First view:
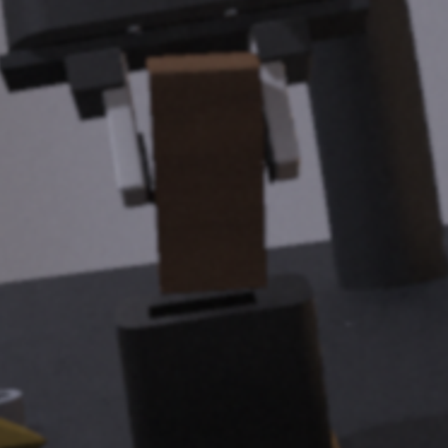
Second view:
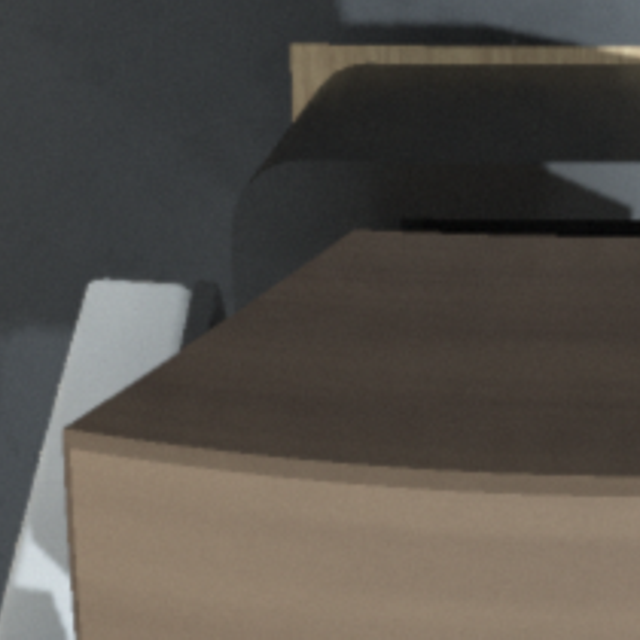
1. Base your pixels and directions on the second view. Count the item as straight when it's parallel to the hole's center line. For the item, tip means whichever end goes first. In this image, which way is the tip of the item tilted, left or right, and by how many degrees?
Right, 4 degrees

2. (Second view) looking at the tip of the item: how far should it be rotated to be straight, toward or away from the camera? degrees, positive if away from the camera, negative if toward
-10°

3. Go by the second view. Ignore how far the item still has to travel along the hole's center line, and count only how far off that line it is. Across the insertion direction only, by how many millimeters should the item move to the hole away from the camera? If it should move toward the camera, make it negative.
+1.0 mm

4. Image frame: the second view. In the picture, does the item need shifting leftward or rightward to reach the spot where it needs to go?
It needs shifting rightward.
